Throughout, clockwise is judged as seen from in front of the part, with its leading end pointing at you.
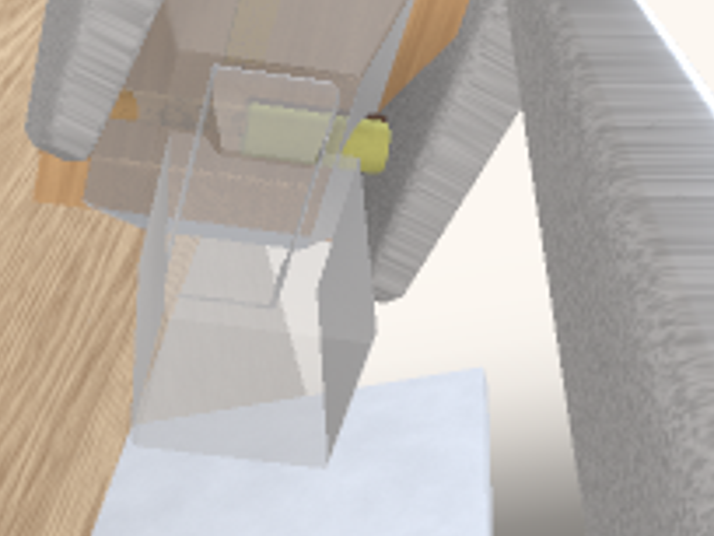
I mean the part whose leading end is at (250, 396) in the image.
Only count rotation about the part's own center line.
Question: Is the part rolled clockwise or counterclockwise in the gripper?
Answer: Counterclockwise
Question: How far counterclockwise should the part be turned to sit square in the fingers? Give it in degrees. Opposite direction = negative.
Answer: -24
